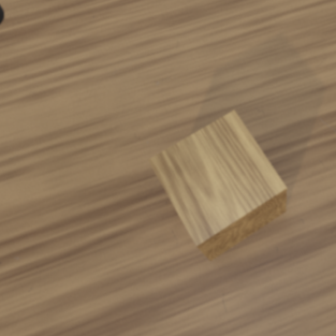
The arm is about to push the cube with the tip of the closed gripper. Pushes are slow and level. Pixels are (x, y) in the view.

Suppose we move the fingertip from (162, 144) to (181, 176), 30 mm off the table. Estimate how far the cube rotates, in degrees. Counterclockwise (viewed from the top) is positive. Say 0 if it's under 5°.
14
